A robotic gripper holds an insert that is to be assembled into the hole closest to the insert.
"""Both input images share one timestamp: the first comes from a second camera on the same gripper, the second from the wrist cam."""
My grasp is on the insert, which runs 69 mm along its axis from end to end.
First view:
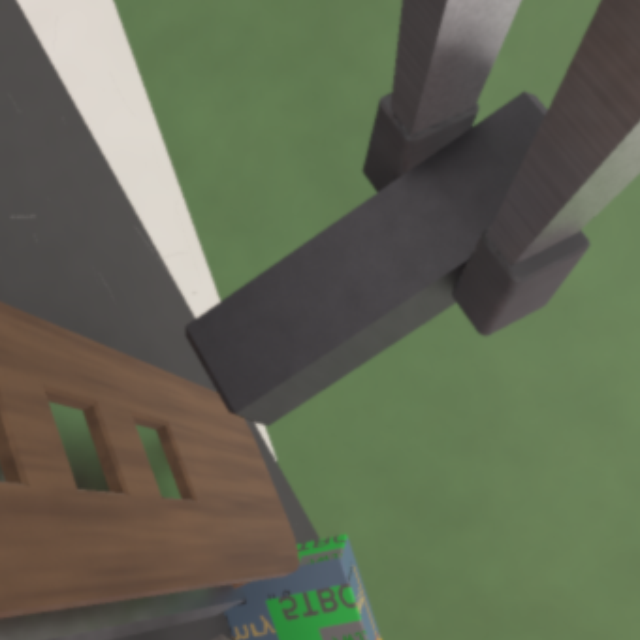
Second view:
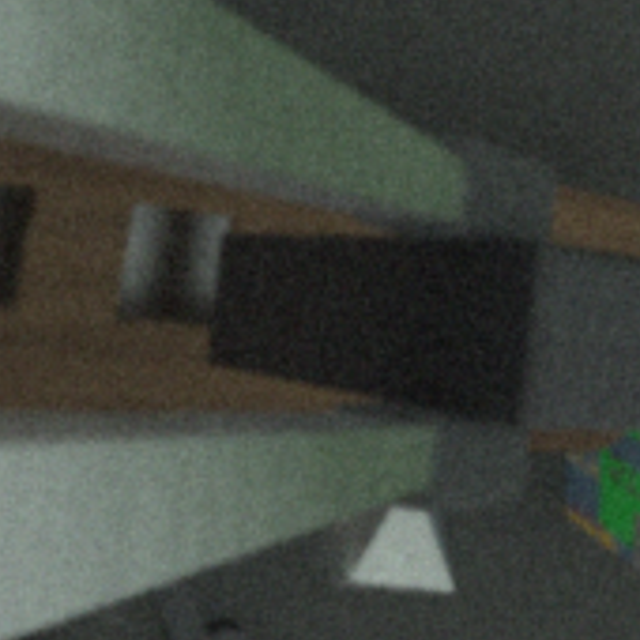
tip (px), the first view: (222, 381)
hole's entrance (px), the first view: (88, 442)
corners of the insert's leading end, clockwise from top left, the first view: (185, 336), (217, 353), (257, 423), (229, 412)
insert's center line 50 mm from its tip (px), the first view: (464, 218)
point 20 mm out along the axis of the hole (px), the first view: (182, 394)
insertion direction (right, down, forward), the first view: [-0.87, 0.45, 0.21]
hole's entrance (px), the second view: (178, 268)
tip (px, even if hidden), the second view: (265, 304)
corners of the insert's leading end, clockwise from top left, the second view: (223, 243), (317, 256), (305, 363), (211, 355)
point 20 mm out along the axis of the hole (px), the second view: (232, 290)
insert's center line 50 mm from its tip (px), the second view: (483, 328)
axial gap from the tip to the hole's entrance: 0.0273 m
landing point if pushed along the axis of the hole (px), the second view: (188, 273)
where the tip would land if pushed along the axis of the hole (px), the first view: (93, 445)

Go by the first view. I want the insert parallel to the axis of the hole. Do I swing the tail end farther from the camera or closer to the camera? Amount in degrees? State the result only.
closer, 2°

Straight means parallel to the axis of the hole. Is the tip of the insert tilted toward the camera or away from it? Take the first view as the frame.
toward

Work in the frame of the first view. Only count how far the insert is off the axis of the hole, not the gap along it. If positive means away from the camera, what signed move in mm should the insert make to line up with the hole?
-1.6 mm

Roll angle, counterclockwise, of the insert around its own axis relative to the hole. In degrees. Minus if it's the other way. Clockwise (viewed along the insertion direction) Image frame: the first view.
0

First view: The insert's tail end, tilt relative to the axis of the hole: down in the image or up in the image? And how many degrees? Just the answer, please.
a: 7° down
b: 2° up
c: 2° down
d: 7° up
d

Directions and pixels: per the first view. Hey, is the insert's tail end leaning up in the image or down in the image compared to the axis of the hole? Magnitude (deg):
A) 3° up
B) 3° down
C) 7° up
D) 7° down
C

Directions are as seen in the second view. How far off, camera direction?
2.0 mm too far from the camera.

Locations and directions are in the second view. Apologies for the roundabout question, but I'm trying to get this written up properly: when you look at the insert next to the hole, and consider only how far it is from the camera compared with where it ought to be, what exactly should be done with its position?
Move it closer to the camera
